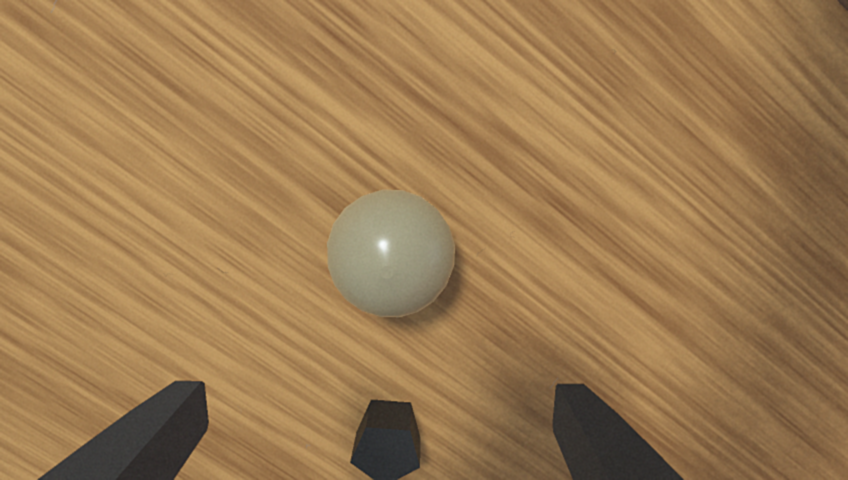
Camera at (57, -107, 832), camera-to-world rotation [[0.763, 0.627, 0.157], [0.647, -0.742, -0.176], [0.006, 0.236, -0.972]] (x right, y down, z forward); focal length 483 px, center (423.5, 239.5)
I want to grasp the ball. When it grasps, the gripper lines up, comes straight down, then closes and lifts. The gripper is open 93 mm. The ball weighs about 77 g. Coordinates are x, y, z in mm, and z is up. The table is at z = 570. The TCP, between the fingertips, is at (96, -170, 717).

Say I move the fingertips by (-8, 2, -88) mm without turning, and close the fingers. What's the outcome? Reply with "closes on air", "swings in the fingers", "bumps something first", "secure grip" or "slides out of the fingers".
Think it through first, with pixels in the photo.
Open fingertips: (281, 276) and (491, 278)
Their height above the table: 58 mm
Way in: clear.
The fingers overlap it by 5 mm from their tips.
They meet a corner or a slope.
That's too steep for friction to hold.
Answer: slides out of the fingers
